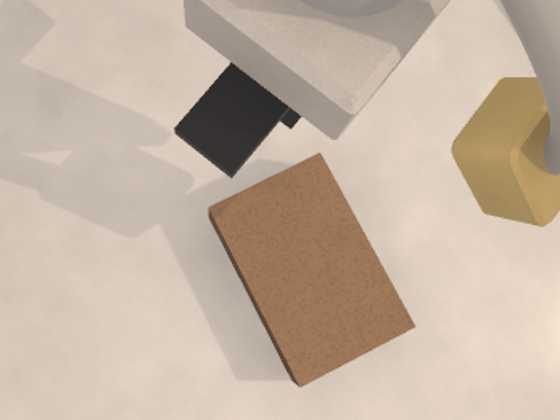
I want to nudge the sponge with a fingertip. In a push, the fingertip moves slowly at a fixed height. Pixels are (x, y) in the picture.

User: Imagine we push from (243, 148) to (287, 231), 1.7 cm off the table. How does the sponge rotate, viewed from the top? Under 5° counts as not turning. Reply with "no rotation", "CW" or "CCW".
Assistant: no rotation

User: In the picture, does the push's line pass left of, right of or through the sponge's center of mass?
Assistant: Through it

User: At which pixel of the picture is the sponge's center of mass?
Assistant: (305, 268)

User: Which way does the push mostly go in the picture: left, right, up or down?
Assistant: down
